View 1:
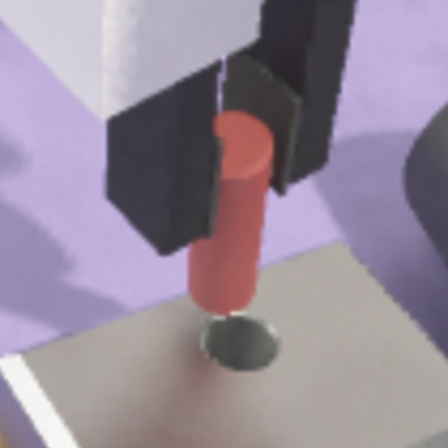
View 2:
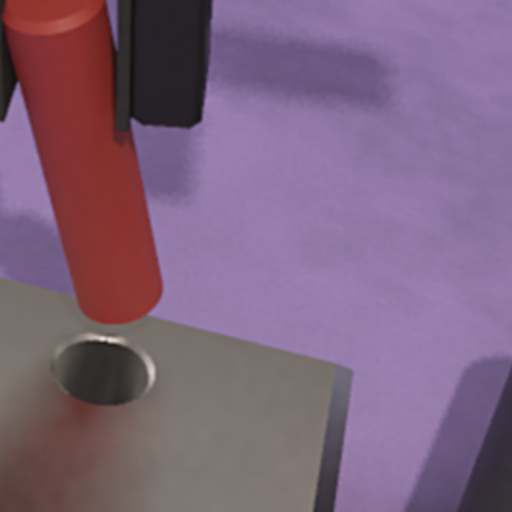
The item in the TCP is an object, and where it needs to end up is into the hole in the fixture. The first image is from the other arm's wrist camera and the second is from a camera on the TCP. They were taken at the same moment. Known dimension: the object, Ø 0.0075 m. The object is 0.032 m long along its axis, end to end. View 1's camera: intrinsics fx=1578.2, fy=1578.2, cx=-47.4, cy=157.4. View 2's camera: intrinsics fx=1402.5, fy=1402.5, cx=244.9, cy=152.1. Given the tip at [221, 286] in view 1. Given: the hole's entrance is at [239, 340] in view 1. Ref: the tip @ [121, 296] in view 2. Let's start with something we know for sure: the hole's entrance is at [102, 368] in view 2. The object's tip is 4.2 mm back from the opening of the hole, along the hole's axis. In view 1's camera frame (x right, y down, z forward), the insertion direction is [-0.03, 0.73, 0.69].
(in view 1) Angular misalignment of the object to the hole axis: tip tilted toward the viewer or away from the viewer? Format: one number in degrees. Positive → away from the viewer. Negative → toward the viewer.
18

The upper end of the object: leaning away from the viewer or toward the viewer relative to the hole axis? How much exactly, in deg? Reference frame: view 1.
Toward, 18°

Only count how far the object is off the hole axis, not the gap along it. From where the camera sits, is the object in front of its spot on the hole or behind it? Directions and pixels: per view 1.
behind

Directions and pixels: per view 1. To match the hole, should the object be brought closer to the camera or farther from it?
Closer

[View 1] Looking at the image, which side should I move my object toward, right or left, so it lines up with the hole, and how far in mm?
Right, 3.3 mm

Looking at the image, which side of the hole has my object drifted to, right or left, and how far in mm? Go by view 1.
Left, 3.3 mm

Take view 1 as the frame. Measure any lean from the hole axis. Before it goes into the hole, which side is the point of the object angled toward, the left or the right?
It's angled toward the right.

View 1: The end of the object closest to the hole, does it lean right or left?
It leans right.
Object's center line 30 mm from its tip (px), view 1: [232, 152]
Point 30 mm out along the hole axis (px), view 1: [288, 143]
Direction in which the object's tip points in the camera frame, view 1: [0.11, 0.50, 0.86]
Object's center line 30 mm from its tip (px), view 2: [56, 17]
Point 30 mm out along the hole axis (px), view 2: [158, 68]
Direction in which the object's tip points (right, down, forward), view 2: [0.10, 0.73, 0.67]
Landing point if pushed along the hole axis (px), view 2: [114, 332]
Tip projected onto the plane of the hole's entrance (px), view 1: [215, 311]

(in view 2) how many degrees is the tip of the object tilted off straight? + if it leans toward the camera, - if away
-10°

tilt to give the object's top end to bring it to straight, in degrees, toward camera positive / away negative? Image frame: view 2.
-10°
